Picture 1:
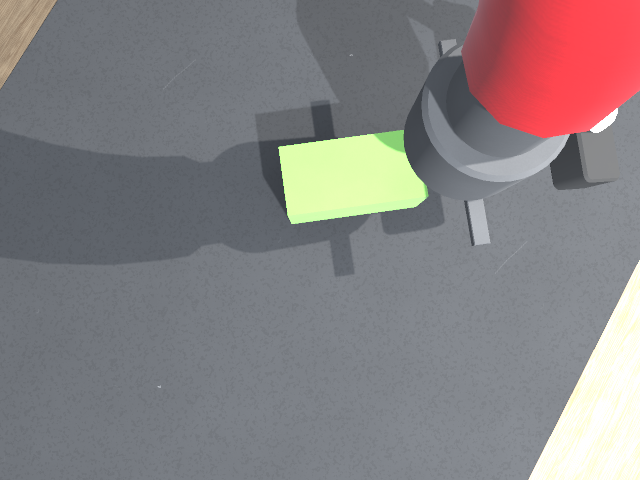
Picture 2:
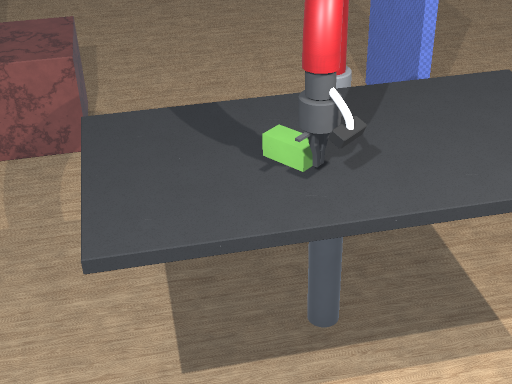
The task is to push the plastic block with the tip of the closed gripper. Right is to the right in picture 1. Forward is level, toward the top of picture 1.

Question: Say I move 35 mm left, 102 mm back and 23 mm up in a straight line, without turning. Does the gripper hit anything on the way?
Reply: Yes.
